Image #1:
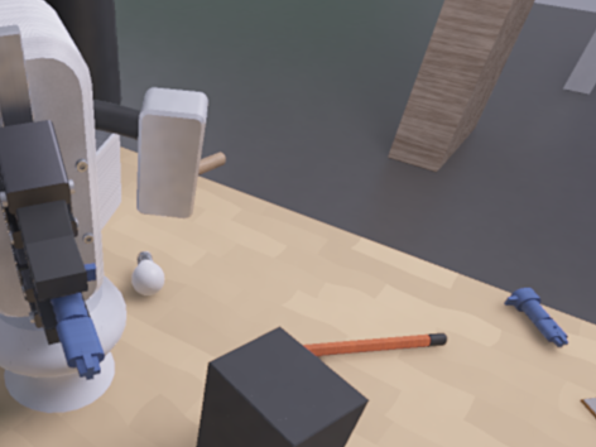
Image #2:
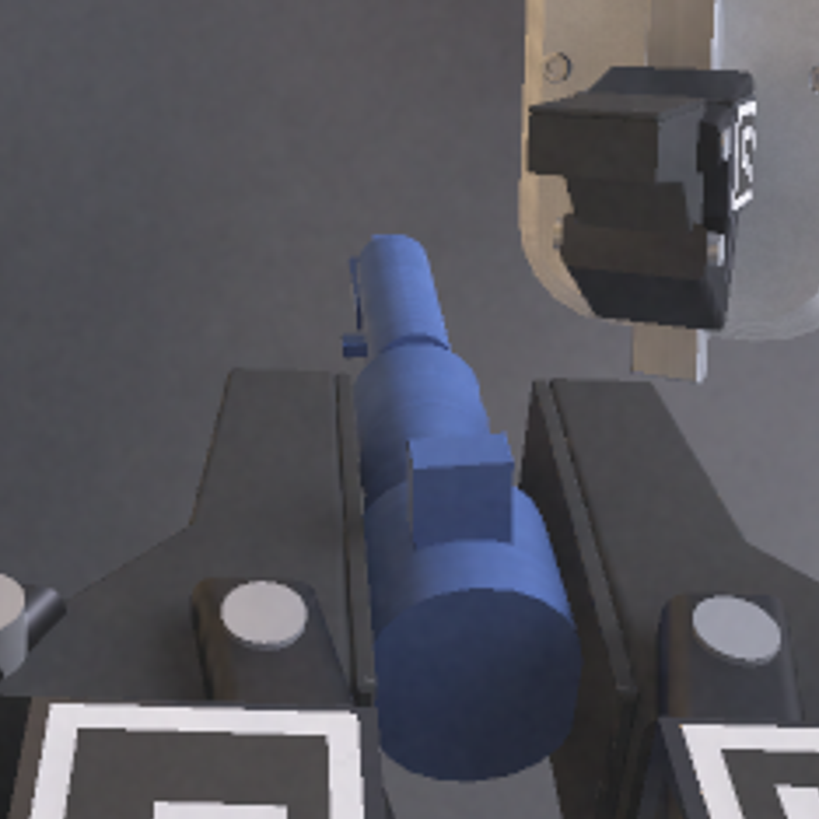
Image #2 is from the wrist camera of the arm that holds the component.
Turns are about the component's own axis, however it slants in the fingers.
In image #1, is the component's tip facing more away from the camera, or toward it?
toward
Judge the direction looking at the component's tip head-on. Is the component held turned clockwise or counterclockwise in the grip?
clockwise
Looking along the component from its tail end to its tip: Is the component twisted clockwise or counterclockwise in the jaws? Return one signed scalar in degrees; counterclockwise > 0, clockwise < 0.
5
